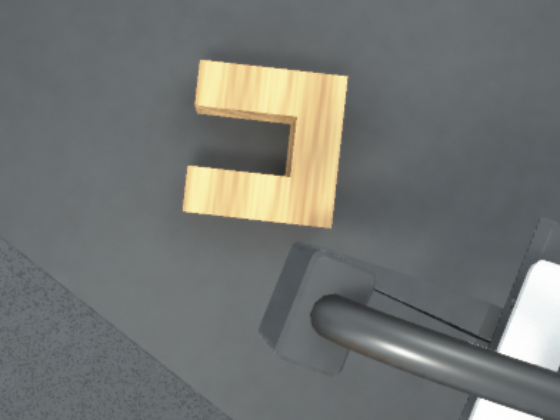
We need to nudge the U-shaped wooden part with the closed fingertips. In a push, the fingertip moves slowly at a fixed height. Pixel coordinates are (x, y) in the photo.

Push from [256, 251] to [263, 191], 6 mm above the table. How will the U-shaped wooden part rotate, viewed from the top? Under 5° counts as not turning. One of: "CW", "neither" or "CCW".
neither

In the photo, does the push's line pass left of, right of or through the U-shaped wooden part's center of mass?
Through it
